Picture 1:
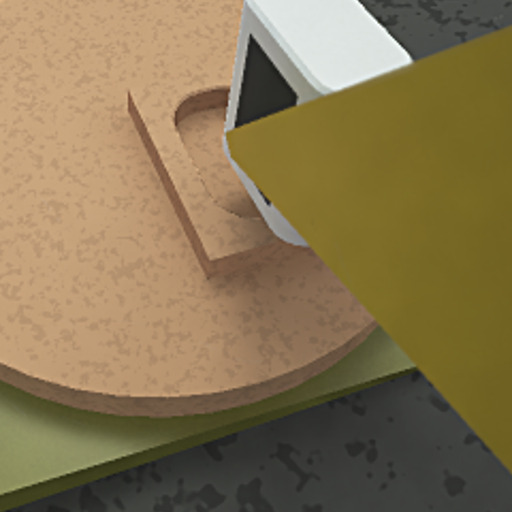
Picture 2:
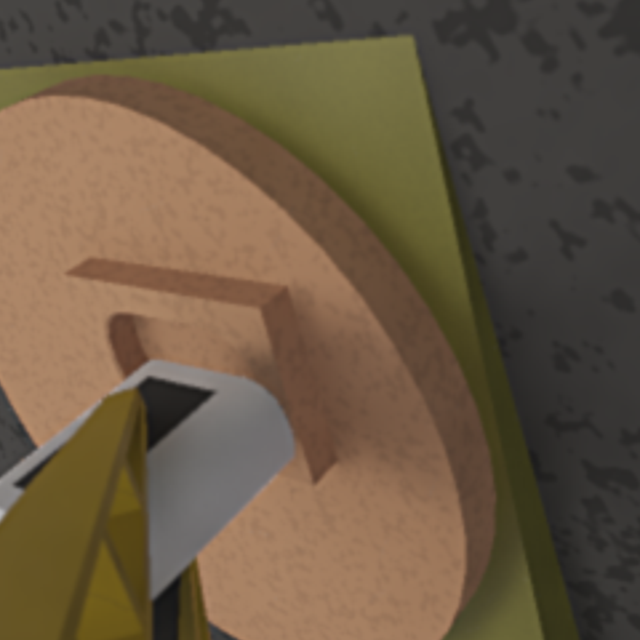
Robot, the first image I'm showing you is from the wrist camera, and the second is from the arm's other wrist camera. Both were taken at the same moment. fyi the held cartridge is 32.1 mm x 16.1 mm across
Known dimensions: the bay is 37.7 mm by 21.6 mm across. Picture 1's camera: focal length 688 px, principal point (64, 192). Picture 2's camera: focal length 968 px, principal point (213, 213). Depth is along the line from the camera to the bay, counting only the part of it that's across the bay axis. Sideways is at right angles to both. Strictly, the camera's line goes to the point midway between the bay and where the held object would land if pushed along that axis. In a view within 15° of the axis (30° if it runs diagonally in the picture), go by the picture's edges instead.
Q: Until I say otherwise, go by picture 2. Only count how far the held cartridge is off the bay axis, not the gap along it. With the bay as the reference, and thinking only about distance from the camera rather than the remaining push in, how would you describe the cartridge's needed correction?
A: Further from the camera
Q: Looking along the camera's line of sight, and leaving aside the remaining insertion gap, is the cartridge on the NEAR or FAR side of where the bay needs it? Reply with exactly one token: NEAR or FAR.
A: NEAR
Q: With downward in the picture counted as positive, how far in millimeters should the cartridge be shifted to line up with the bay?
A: -8.5 mm
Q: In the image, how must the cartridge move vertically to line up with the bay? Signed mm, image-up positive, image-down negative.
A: +8.5 mm
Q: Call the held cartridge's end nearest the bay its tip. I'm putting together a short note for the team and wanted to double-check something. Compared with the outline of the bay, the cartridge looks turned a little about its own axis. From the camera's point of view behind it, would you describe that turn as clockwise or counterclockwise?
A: Counterclockwise
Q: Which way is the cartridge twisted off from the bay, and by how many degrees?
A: Counterclockwise, 1.9°
